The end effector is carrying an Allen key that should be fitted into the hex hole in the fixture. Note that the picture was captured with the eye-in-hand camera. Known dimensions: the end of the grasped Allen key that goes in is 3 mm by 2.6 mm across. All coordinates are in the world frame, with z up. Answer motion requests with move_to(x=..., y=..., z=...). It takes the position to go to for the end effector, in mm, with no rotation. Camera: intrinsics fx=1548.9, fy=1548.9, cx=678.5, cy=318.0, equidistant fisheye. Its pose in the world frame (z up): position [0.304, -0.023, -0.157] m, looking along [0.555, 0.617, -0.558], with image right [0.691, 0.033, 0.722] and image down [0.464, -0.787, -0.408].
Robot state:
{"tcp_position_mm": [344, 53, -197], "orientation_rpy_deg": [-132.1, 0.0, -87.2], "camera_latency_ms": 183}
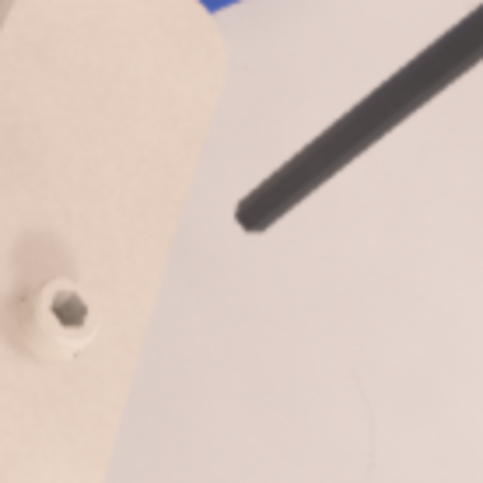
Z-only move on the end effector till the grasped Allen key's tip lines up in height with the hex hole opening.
move_to(x=344, y=53, z=-219)
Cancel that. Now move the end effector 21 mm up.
move_to(x=344, y=53, z=-176)
